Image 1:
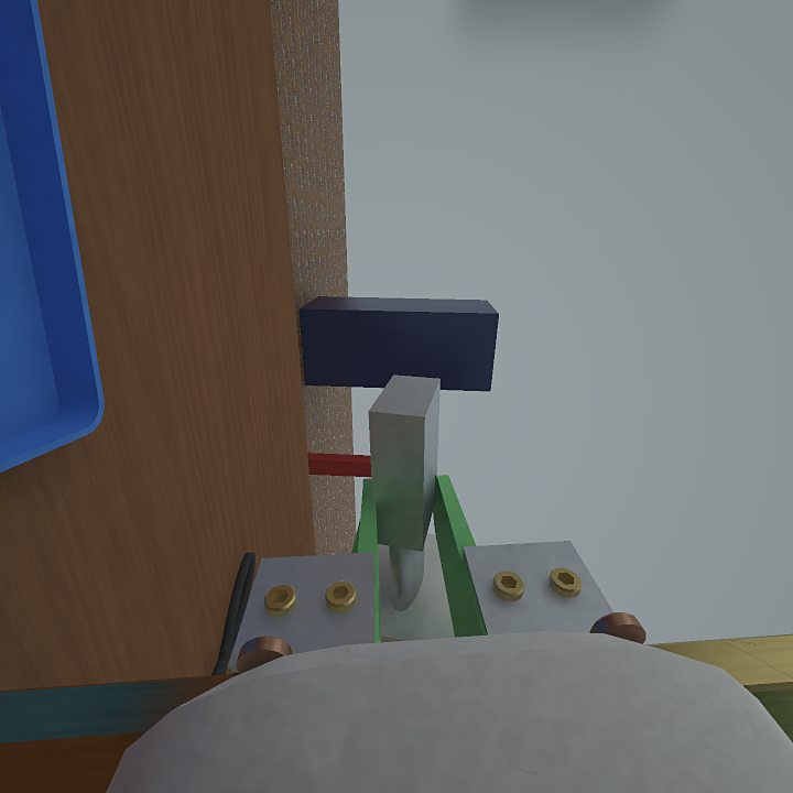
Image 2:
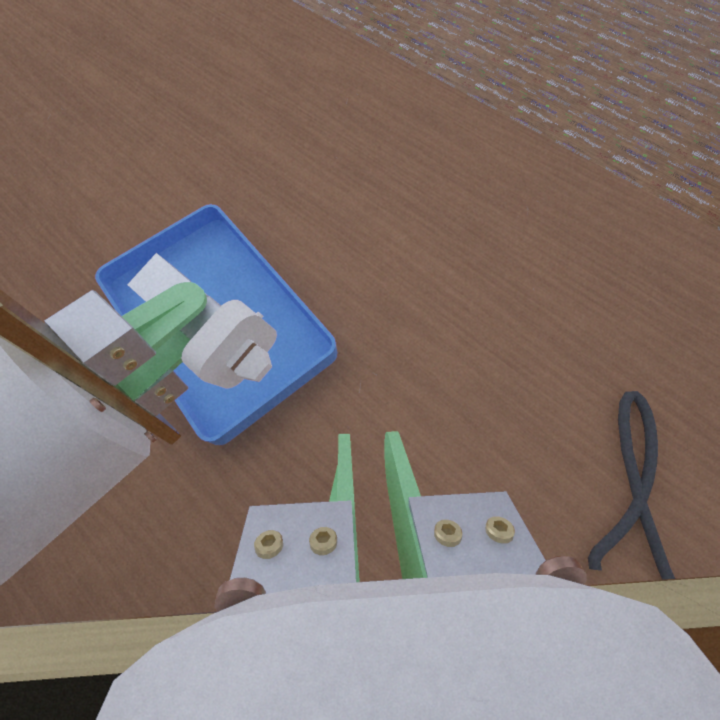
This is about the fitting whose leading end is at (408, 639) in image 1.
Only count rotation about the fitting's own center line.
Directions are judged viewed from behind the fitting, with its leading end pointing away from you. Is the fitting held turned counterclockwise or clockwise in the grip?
clockwise
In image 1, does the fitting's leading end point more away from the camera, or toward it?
away
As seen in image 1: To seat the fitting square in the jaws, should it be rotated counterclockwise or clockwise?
counterclockwise
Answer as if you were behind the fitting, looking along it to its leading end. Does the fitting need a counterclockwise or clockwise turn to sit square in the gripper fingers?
counterclockwise
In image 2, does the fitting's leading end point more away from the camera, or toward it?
toward
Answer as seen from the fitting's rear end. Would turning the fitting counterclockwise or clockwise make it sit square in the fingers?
counterclockwise
